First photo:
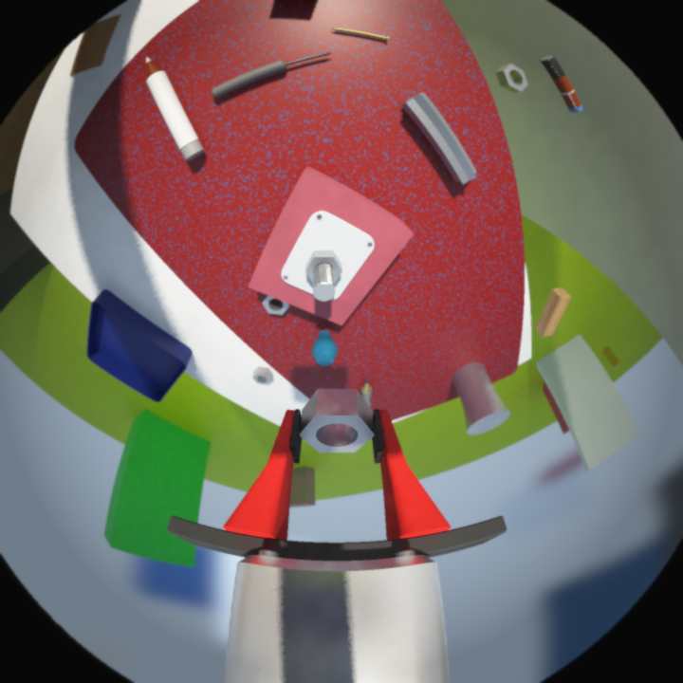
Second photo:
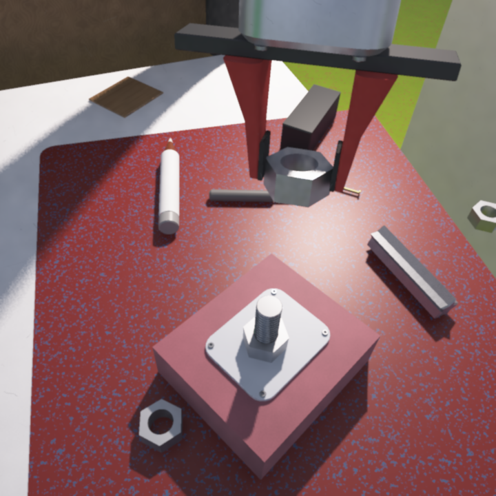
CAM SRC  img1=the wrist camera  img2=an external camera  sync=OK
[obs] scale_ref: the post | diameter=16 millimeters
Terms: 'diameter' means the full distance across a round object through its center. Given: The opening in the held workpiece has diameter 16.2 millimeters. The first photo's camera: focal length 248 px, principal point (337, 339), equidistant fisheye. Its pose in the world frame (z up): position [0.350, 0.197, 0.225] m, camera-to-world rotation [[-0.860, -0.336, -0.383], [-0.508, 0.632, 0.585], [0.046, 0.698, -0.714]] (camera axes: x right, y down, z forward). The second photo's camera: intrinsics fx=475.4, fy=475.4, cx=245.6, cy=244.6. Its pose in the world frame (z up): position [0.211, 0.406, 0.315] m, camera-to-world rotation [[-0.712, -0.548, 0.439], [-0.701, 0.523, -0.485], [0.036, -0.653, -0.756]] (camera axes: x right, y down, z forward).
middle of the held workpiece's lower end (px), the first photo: (336, 409)
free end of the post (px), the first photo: (323, 292)
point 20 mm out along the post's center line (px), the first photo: (324, 310)
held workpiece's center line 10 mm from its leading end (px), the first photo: (336, 428)
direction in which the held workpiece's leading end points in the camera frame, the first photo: [0.00, -0.55, 0.84]
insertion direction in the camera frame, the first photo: [-0.05, -0.70, 0.71]
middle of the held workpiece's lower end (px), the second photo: (296, 190)
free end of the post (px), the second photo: (269, 305)
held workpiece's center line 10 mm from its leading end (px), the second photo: (298, 170)
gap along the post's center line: 0.0908 m
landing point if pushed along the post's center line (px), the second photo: (278, 304)
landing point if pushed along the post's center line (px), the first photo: (330, 289)
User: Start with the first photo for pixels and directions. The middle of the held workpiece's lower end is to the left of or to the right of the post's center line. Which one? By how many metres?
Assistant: 0.0048 m right
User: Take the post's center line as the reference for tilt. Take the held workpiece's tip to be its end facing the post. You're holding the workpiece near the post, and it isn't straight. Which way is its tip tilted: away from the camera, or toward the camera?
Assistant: away
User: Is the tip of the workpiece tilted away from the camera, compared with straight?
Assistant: Yes
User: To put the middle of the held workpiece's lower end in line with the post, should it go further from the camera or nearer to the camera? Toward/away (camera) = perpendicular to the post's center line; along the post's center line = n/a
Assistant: further
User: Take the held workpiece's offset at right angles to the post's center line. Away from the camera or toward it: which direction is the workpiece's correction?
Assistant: Away from the camera.
